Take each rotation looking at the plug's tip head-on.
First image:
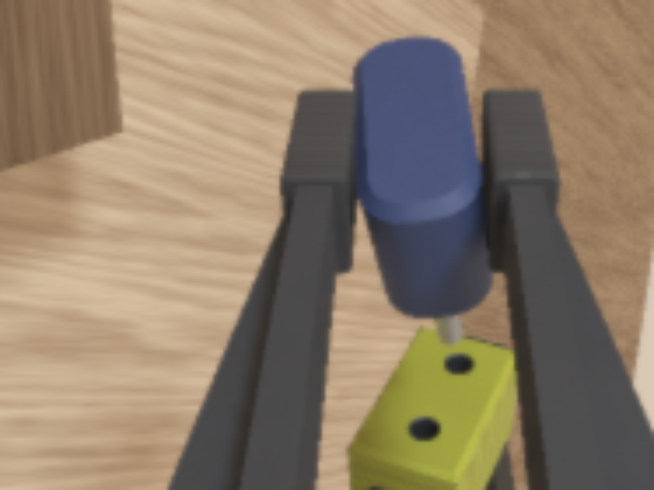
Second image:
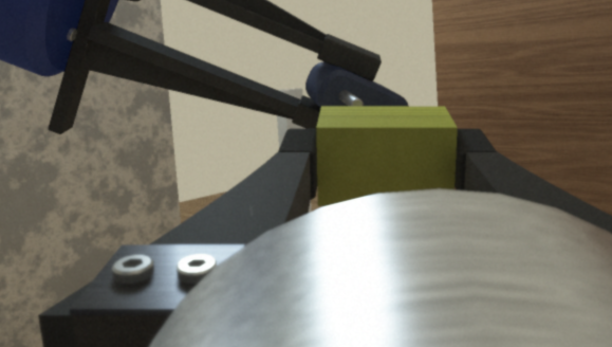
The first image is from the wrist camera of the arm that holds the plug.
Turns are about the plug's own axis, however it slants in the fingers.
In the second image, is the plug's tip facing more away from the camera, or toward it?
toward
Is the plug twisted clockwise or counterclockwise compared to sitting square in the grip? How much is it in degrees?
4° clockwise
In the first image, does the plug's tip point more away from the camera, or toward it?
away
